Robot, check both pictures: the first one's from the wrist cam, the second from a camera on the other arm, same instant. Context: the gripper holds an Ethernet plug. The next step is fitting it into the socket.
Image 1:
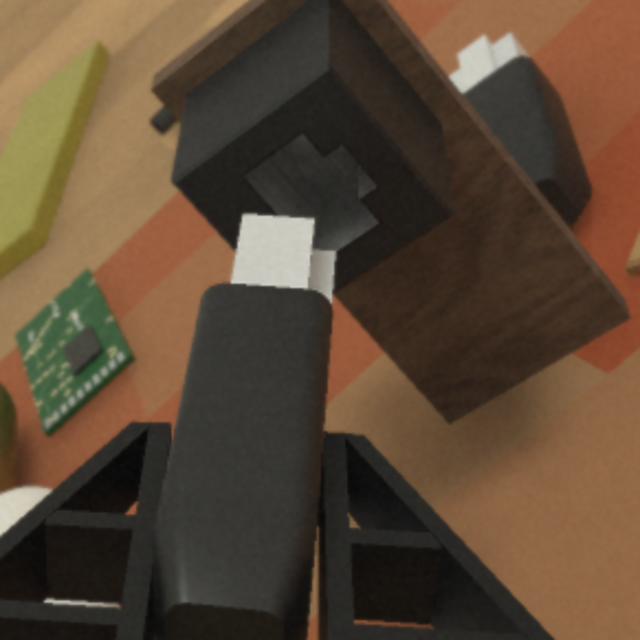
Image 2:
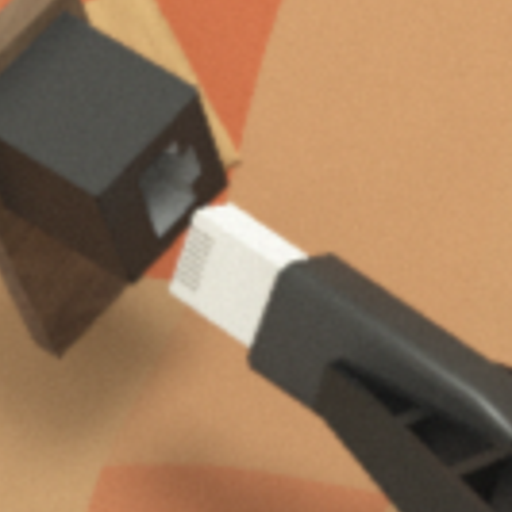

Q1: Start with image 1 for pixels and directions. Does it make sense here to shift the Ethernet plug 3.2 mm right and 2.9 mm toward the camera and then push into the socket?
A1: Not yet. Swing the Ethernet plug's back end 2° right and 2° toward the camera, pivoting on its leading end. Roll it 41° counterclockwise, as seen from its back end. Then make that move, and guide it straight in.
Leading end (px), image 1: (275, 268)
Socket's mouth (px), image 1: (311, 199)
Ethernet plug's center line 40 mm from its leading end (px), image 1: (237, 551)
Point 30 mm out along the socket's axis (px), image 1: (308, 365)
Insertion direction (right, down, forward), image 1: [0.12, -0.56, 0.82]
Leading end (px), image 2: (198, 246)
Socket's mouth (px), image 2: (166, 189)
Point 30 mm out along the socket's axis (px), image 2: (354, 302)
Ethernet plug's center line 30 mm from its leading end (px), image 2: (380, 372)
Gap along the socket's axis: 8.8 mm
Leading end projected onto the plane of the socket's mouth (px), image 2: (144, 213)
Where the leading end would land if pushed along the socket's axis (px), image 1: (277, 224)
